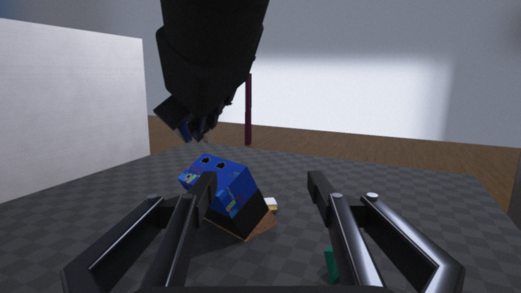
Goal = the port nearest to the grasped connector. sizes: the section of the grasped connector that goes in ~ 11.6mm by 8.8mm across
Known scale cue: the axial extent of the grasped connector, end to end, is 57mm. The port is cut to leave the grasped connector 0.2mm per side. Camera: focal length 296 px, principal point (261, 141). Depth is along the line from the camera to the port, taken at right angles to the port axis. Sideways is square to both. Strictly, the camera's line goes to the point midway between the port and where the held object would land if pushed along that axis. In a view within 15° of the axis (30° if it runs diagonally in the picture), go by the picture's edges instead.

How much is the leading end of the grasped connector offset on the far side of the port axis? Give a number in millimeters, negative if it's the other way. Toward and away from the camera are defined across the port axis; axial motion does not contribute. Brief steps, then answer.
Tip at (208, 142), port at (220, 165)
Gap along the axis ≈ 33.1 mm
Pushed straight in, it lands at (220, 163)
Its miss has a component of 1.7 px away from the camera
Scale that way ≈ 0.48 px/mm
Offset = 1.7 / 0.48 = 3.5 mm
So: +3.5
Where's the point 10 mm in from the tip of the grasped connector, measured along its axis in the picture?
(205, 134)
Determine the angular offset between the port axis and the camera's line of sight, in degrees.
56°
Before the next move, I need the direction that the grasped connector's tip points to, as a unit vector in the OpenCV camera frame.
[0.25, 0.82, 0.52]
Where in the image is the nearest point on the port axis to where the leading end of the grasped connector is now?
(208, 144)
